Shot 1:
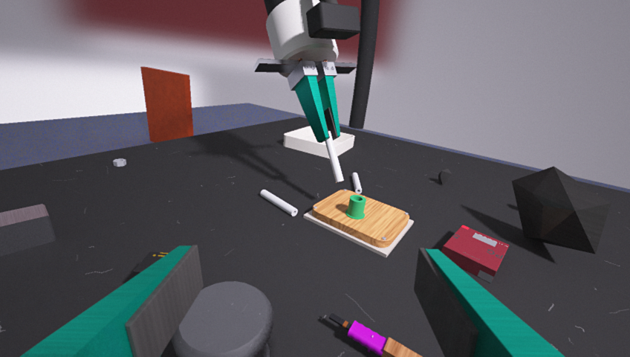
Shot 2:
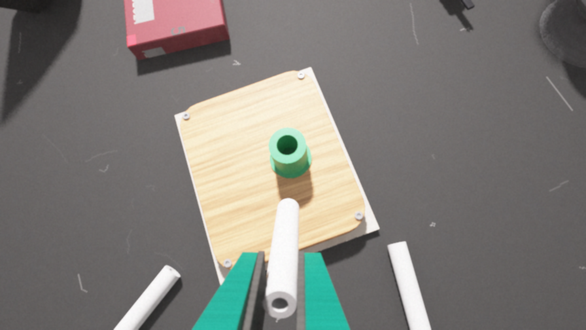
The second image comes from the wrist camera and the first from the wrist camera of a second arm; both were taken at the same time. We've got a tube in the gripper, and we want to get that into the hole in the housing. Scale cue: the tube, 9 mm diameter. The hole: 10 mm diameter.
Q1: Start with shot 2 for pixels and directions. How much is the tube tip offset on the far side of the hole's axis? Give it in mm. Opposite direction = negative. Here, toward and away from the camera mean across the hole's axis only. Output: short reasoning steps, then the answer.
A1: Shot 2: tip at [288, 208], hole at [287, 144]
Shot 1: tip at [339, 181], hole at [358, 198]
Let g be the gap along the axis, d the offset away from shot 2's camera, and s the offset to the right in shot 2
s ≈ -8.3 mm
In shot 2 it looks -25.7 mm out along the axis: 0.35 g + 0.93 d + 0.07 s = -25.7
In shot 1 it looks 15.0 mm out along the axis: 0.9 g - 0.18 d - 0.39 s = 15.0
Solving: g = 7.1 mm, d = -29.7 mm
Answer: -29.7
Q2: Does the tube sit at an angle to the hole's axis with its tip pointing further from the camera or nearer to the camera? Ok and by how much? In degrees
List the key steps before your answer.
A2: Tip at [288, 208]
50 mm back along its center line: [281, 283]
If it were straight, that would be at [273, 178]
The difference has a component of 98.2 px nearer to the camera
At about 3.6 px/mm, that's 98.2 / 3.6 = 27.3 mm
Its tail end leans asin(27.3 / 50) = 33° that way, so its tip points further from the camera
Answer: 33 degrees further
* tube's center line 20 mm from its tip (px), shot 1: [335, 164]
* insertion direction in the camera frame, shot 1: [-0.11, 0.91, 0.39]
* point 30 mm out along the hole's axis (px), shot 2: [280, 117]
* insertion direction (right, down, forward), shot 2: [0.08, 0.29, 0.95]
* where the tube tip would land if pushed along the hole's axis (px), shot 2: [289, 211]
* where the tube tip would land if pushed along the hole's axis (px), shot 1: [338, 187]
